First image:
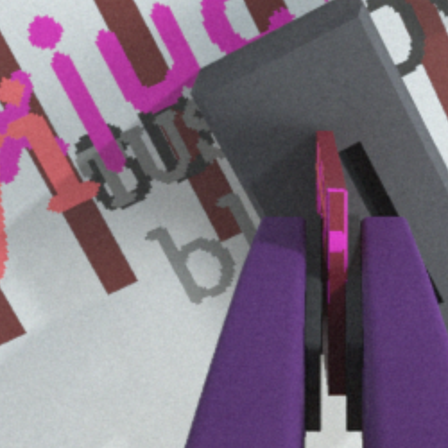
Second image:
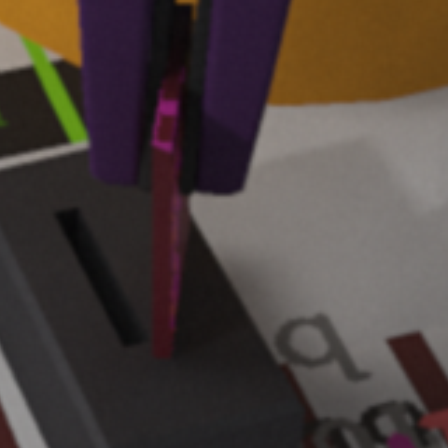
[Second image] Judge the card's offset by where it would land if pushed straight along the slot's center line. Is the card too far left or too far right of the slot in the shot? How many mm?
Right, 8.8 mm
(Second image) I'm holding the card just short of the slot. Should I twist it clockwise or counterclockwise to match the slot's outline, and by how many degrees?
Counterclockwise, 27 degrees.
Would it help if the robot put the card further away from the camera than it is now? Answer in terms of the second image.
Yes
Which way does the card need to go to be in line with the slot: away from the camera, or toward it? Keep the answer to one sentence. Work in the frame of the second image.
It needs to go away from the camera.
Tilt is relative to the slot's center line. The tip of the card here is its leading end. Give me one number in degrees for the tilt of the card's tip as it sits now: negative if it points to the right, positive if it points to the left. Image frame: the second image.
-2°
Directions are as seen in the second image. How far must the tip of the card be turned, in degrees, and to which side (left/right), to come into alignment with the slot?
2 degrees, left
